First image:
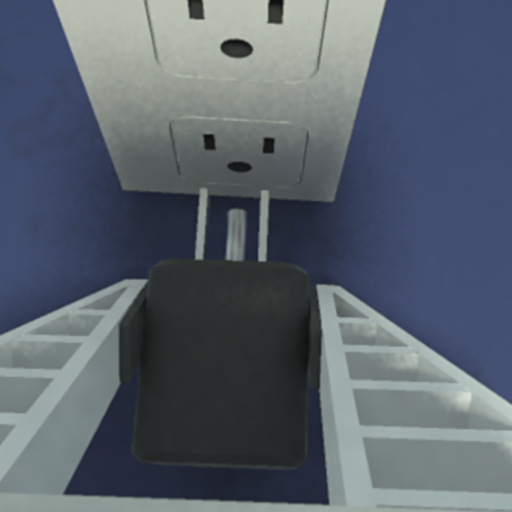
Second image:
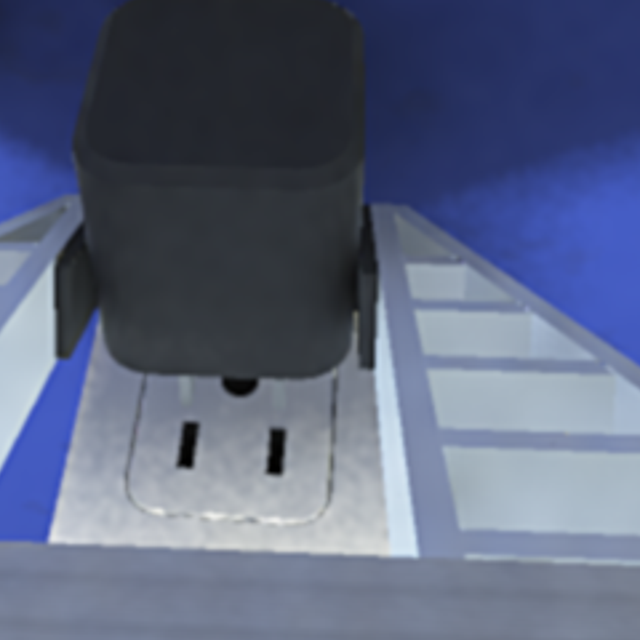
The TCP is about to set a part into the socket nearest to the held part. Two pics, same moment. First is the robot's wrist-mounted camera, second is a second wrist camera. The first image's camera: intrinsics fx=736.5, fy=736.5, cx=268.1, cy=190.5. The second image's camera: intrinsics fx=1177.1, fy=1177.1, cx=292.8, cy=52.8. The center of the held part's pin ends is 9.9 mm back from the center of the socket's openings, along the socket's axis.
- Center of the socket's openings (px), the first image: [239, 155]
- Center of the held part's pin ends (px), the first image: [236, 202]
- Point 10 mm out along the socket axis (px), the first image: [236, 196]
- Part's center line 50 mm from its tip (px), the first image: [223, 442]
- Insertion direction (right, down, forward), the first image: [0.05, -0.91, 0.42]
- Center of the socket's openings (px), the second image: [236, 415]
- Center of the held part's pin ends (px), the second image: [237, 358]
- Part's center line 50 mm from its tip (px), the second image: [226, 100]
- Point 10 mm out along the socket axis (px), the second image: [235, 379]
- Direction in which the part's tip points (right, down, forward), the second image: [-0.01, 0.76, 0.65]
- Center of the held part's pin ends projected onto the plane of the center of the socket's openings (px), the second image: [238, 395]
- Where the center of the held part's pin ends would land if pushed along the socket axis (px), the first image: [239, 161]
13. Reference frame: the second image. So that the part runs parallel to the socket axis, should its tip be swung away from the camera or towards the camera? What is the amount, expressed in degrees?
Away, 3°
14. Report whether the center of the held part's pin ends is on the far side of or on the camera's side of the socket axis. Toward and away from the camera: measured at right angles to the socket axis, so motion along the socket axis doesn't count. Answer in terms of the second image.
Far side
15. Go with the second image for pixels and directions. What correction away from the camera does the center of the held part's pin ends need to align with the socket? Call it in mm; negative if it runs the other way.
-3.3
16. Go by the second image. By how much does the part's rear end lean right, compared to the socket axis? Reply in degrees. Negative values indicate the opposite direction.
-1
